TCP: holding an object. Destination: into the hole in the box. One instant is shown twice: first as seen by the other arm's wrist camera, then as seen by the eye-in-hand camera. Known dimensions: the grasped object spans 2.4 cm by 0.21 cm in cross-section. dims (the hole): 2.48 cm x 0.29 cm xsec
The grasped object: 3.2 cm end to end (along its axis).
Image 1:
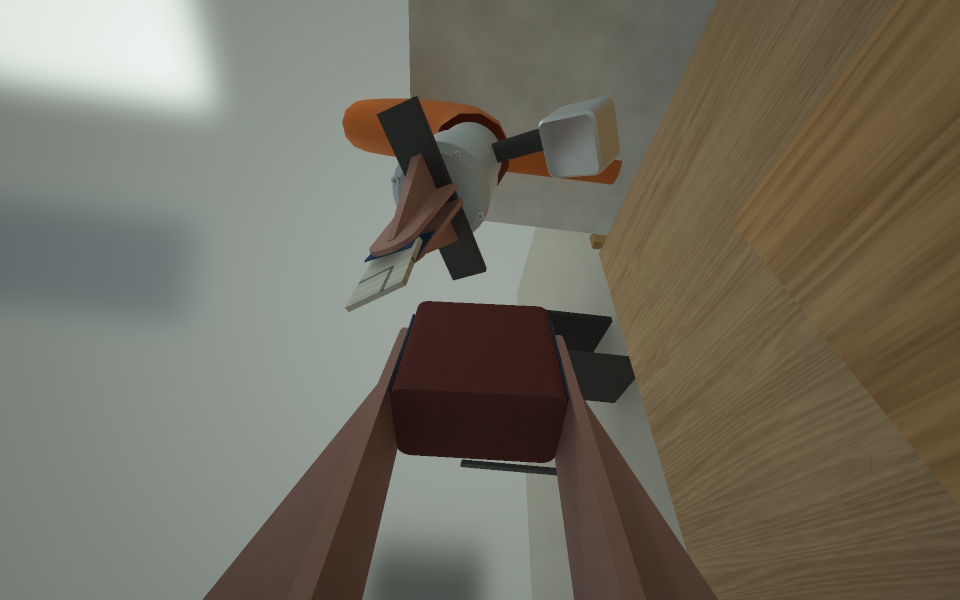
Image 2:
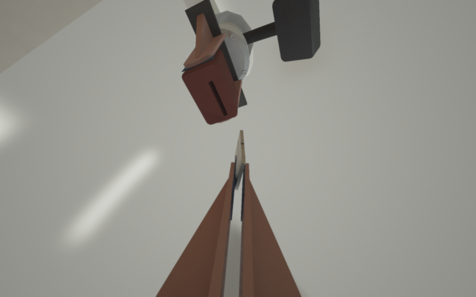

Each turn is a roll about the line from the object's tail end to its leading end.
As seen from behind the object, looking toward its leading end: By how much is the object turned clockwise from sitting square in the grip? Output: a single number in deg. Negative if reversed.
7
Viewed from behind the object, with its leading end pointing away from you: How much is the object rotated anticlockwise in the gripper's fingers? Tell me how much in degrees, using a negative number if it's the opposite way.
-7
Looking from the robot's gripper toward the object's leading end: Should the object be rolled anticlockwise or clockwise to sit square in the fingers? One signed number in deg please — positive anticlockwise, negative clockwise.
7
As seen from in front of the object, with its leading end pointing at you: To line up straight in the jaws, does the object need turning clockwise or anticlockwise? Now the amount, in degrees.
7 degrees clockwise
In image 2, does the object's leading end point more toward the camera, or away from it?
away
